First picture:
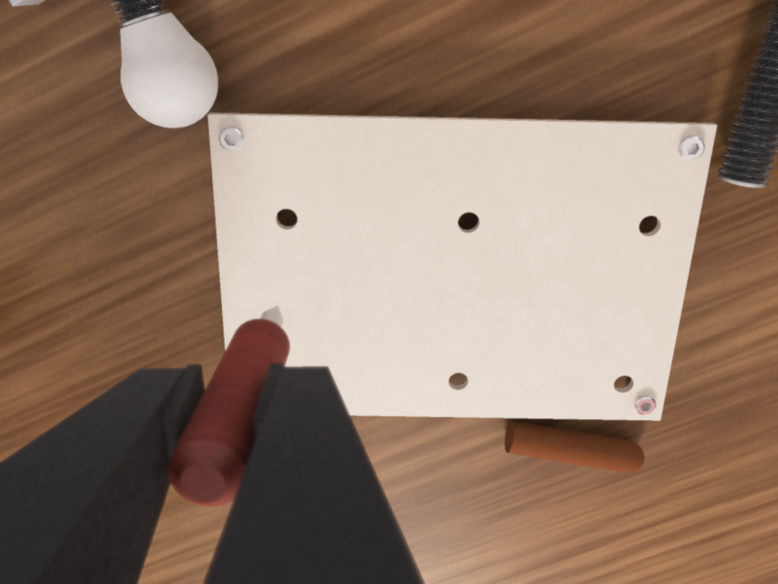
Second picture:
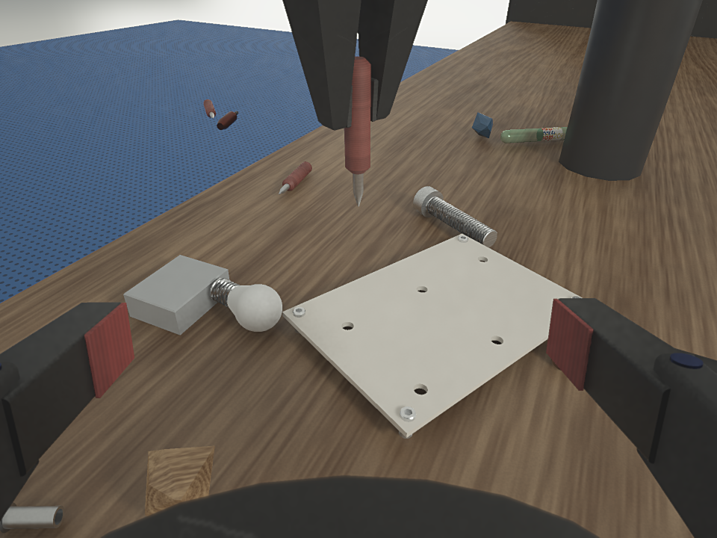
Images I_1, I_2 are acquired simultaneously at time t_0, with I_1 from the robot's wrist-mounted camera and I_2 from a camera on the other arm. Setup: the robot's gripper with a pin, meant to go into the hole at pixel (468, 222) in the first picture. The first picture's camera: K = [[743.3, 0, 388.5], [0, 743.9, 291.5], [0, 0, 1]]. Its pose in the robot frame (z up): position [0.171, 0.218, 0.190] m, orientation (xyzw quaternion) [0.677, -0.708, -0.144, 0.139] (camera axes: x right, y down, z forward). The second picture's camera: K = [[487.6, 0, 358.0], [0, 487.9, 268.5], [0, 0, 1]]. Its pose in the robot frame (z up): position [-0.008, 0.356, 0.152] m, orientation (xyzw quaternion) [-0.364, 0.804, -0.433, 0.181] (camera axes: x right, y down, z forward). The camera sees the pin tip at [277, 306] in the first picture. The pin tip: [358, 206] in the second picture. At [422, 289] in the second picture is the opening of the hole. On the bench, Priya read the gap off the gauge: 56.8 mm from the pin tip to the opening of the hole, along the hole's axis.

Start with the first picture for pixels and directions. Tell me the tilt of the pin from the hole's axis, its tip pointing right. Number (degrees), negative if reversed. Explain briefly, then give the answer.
Tip at [277, 306]
50 mm back along its center line: [209, 467]
If it were straight, that would be at [220, 478]
The difference has a component of 9.2 px left
At about 8.38 px/mm, that's 9.2 / 8.38 = 1.1 mm
Its back end leans asin(1.1 / 50) = 1° that way, so its tip points right
Answer: 1
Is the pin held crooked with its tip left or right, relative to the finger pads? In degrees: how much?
Right, 1 degree
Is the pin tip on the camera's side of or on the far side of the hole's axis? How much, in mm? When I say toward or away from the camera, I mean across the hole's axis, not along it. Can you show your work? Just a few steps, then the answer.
The first picture: tip at [277, 306], hole at [468, 222]
The second picture: tip at [358, 206], hole at [422, 289]
Let g be the gap along the axis, d the offset away from the first picture's camera, and s the offset to the right in the first picture
s ≈ -40.6 mm
In the first picture it looks 3.4 mm out along the axis: 0.32 g + 0.89 d + 0.31 s = 3.4
In the second picture it looks 28.8 mm out along the axis: 0.81 g - 0.38 d + 0.45 s = 28.8
Solving: g = 56.9 mm, d = -2.5 mm
Answer: Camera's side, 2.5 mm
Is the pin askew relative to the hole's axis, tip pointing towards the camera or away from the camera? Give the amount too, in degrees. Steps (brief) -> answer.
If it were straight, the pin would be seen about 26° from end-on
It's seen about 24° from end-on
Its back end leans 26 - 24 = 2° towards the camera, so its tip points away from the camera
Answer: Away, 2 degrees
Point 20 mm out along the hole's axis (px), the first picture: [477, 249]
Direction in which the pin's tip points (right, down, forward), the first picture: [0.02, -0.36, 0.93]
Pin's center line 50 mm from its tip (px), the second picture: [356, 68]
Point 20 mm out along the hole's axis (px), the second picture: [426, 254]
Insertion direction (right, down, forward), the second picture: [-0.02, 0.83, 0.56]
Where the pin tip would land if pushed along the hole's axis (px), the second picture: [355, 319]
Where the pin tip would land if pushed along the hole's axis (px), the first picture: [307, 214]
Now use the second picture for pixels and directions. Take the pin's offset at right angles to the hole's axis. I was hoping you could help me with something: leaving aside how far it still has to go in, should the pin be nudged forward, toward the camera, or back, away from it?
back
